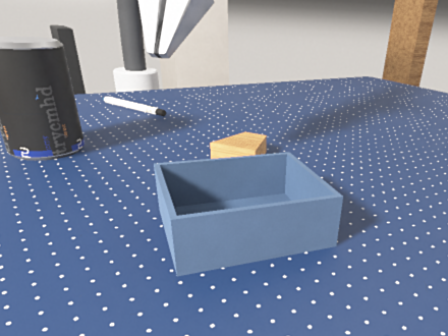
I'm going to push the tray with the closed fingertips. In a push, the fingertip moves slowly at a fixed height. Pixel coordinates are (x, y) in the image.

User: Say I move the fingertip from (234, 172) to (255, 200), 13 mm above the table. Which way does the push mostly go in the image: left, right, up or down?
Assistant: down

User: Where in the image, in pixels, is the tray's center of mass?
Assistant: (242, 210)

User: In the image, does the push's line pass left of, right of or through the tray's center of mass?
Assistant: Right of it

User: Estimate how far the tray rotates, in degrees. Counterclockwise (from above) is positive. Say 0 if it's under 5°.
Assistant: -15
